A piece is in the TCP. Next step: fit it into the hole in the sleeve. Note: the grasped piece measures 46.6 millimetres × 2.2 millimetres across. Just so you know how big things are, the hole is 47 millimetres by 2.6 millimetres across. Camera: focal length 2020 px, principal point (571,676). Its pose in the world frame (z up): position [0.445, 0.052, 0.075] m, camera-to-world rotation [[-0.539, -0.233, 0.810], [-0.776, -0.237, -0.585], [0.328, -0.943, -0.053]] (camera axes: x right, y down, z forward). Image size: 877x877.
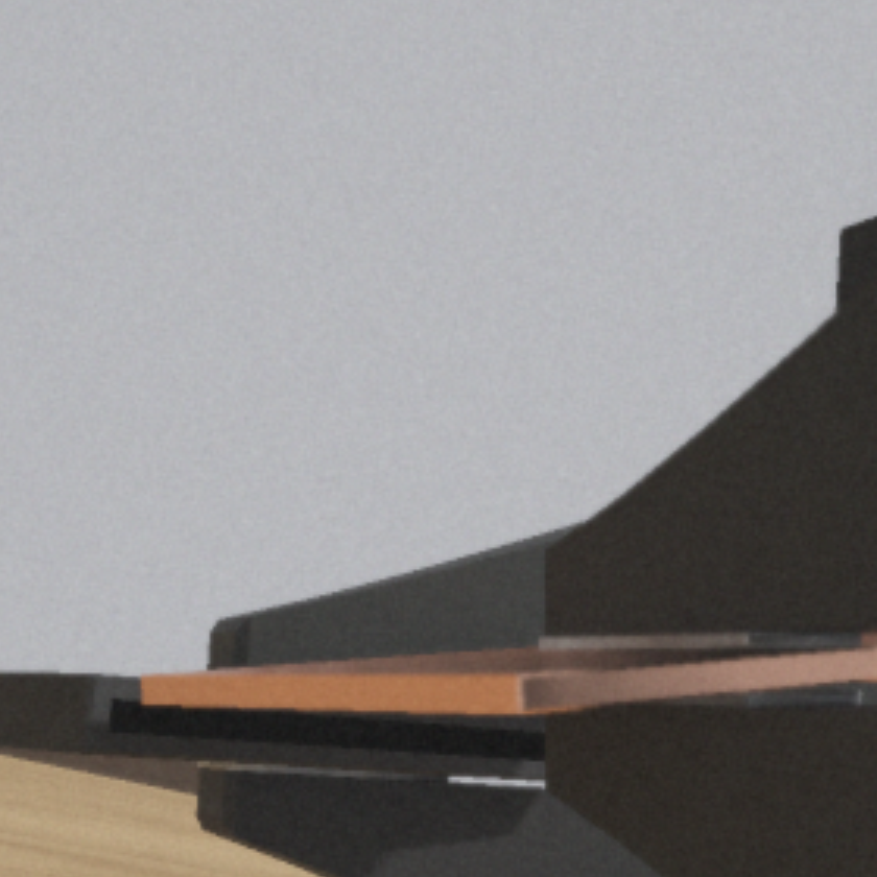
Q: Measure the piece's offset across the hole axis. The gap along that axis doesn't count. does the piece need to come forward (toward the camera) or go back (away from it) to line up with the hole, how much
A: back, 0.7 mm
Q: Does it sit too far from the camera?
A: No.
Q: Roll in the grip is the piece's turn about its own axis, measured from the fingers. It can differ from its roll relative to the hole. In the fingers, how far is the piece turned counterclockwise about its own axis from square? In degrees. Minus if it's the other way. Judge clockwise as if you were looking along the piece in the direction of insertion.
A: 4
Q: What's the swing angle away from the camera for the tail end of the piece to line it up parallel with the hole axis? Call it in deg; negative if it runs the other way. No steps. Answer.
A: 1
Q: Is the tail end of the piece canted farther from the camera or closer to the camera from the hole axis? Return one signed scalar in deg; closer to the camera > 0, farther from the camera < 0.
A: 1
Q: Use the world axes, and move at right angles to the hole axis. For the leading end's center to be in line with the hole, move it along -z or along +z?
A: -z
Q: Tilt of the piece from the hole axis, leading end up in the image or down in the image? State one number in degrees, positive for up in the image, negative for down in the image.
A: 0
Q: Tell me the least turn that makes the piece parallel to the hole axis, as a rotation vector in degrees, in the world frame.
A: [0, 0, 1]
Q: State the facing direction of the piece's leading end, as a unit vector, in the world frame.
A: [0.97, -0.01, -0.24]
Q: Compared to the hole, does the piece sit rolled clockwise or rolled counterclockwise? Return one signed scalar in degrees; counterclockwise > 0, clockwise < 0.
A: 8
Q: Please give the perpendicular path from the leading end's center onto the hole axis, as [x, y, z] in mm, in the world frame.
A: [-1.2, -1.8, -5.1]
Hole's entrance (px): (367,734)
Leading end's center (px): (403,669)
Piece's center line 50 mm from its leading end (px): (823,667)
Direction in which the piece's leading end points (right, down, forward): [-0.59, 0.00, 0.81]
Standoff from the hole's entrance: 6.5 mm
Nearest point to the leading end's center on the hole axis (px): (408,736)
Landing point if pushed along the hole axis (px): (362,669)
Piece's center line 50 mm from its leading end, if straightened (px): (829,673)
